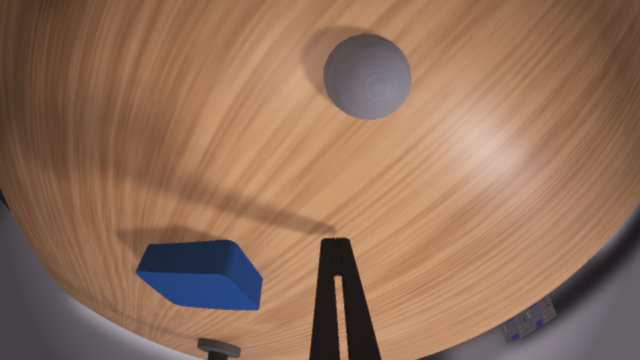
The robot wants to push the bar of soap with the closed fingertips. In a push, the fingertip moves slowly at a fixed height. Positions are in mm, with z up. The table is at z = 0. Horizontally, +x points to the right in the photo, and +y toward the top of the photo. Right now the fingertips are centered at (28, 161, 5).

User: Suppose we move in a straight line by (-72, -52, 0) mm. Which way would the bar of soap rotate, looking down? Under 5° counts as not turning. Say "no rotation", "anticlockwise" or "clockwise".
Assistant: clockwise
